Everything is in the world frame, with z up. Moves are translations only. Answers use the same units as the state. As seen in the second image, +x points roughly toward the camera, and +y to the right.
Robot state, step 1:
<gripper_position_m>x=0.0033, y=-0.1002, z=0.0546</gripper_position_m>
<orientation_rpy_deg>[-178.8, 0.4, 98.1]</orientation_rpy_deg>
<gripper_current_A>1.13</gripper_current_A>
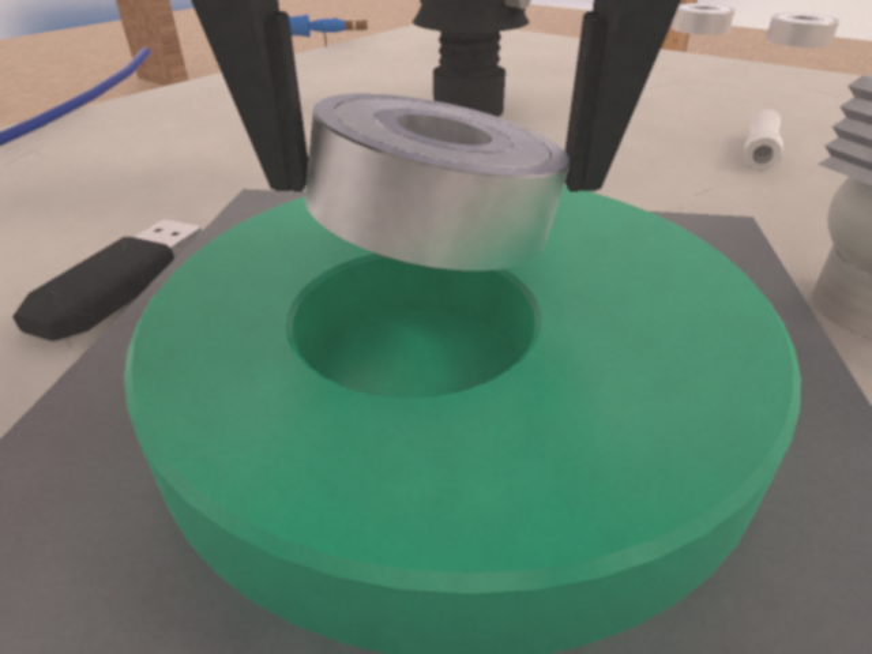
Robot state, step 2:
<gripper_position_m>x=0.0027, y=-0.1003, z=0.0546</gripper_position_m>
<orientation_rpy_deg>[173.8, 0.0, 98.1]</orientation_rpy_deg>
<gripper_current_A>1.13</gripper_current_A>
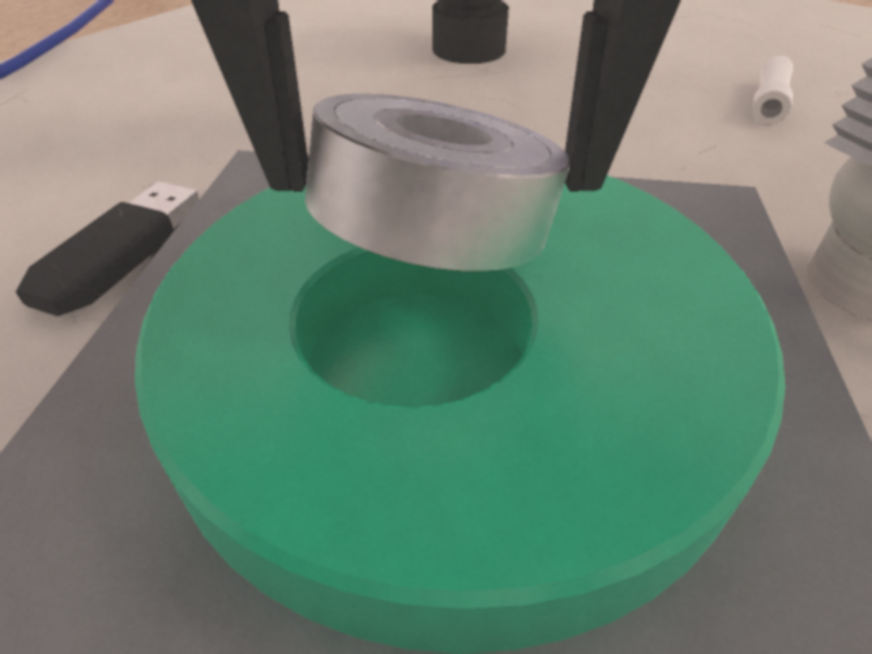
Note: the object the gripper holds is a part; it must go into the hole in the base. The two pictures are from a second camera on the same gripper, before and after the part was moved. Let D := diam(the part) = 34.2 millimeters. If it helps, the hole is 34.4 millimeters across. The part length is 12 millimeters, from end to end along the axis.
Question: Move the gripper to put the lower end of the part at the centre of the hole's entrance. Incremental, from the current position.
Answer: x=0.0082, y=-0.0009, z=-0.0113
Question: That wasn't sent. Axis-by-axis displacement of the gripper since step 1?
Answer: x=-0.0006, y=-0.0001, z=0.0000
